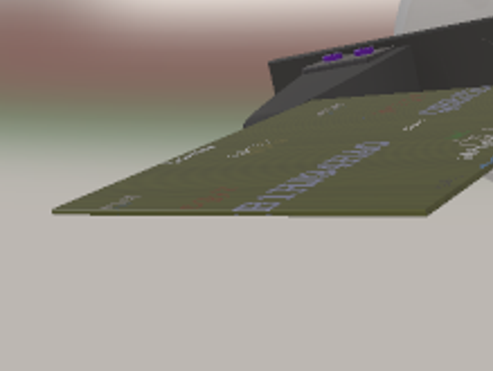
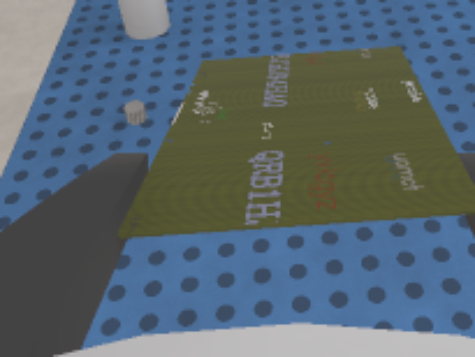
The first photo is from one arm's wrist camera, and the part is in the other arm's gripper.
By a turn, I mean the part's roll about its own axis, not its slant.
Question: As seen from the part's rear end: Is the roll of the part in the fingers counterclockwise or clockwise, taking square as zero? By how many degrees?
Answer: counterclockwise, 4°
